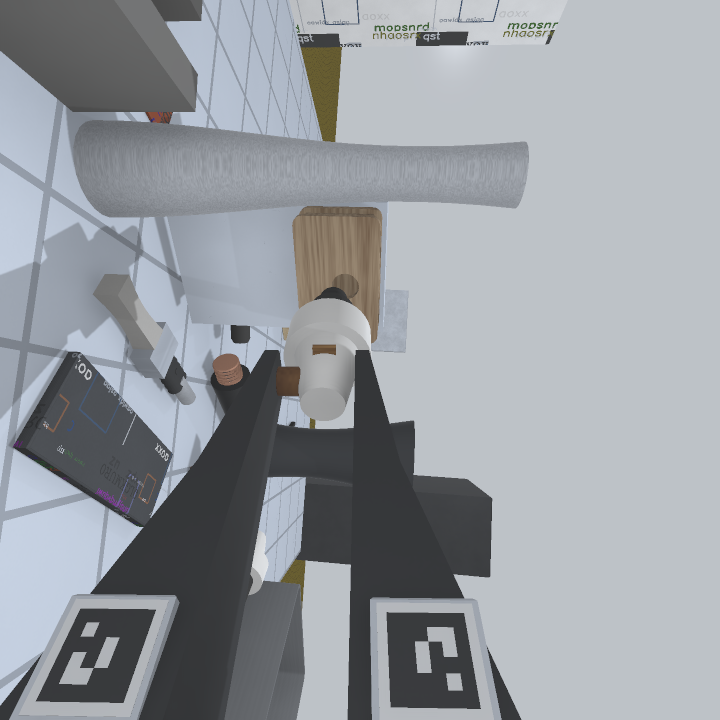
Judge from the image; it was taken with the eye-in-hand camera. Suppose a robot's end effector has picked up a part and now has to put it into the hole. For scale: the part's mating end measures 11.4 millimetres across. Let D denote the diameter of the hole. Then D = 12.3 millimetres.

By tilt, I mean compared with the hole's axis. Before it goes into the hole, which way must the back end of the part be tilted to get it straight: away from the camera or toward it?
The back end must be tilted 3° toward the camera.
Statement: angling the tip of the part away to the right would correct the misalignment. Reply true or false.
true
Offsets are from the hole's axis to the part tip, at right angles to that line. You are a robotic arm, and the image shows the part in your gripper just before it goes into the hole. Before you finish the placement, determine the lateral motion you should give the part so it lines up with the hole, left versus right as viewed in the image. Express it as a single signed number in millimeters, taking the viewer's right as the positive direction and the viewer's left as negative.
+3.5 mm
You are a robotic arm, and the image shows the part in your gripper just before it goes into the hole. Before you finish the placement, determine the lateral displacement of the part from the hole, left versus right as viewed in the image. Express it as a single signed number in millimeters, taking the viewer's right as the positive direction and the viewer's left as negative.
-3.5 mm
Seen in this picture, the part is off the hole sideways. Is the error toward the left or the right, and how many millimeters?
Toward the left, 3.5 mm
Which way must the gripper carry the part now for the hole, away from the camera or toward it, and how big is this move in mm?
Away from the camera, 0.8 mm.
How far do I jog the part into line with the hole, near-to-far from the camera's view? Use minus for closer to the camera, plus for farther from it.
+0.8 mm
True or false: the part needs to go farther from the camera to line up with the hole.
True
